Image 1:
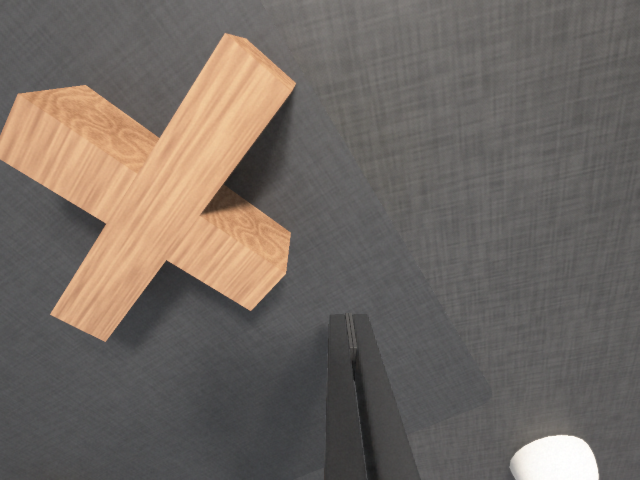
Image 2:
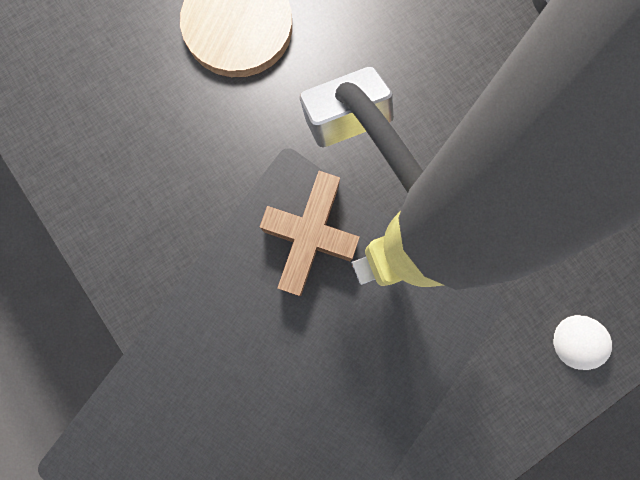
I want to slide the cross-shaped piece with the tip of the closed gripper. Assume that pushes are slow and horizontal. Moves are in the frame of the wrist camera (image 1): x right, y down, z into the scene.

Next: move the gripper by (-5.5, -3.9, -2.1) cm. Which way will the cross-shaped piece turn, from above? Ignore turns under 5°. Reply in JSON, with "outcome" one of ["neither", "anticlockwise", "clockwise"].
{"outcome": "neither"}

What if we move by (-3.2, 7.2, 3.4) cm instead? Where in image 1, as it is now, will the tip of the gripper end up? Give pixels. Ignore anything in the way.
(279, 452)

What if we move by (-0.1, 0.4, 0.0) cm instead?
(344, 338)

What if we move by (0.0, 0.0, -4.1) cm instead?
(358, 363)
